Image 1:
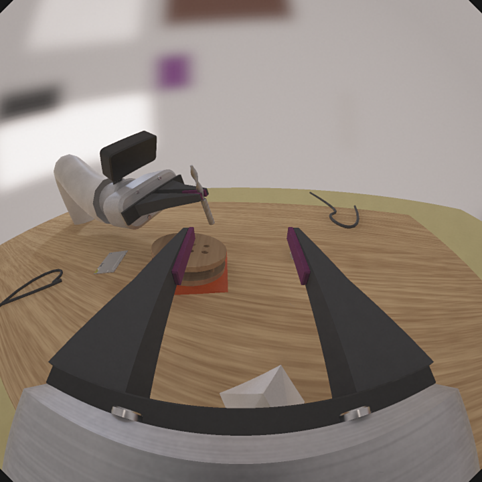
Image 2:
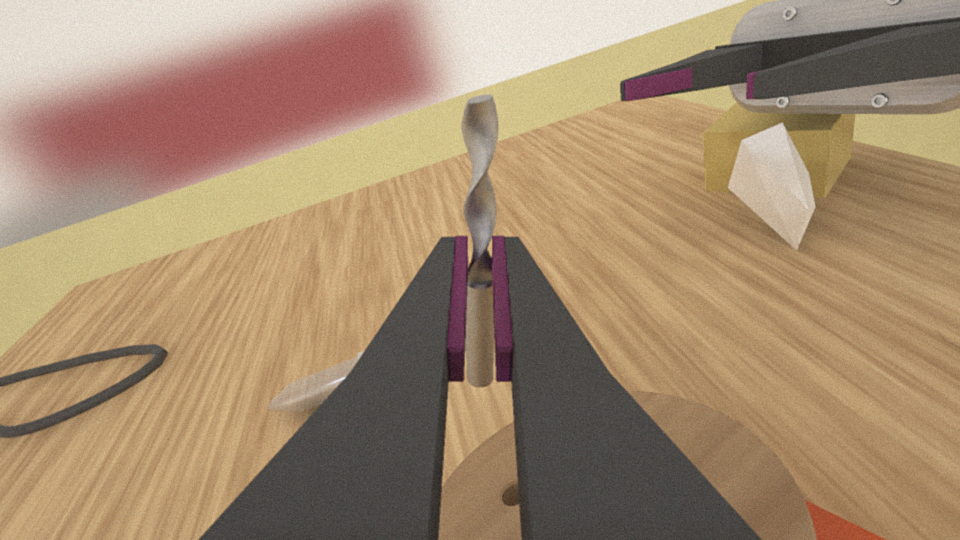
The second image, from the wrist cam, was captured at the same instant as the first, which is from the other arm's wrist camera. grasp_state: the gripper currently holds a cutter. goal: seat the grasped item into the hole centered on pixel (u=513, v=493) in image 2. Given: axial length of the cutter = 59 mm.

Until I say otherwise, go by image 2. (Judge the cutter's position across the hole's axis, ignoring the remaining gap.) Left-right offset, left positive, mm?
-3.7 mm
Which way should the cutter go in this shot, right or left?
It should go left.
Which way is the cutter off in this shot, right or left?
It's off to the right.
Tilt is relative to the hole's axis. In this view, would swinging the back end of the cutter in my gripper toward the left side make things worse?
No
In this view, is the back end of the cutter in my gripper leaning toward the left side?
No
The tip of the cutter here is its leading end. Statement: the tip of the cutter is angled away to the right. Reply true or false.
false
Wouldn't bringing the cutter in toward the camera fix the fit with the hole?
Yes
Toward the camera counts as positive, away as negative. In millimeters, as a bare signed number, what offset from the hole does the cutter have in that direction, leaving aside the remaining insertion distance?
-5.4
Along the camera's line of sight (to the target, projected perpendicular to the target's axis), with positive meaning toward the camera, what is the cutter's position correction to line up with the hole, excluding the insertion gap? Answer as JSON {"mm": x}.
{"mm": 5.4}
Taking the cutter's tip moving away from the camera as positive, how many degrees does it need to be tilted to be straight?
-19°
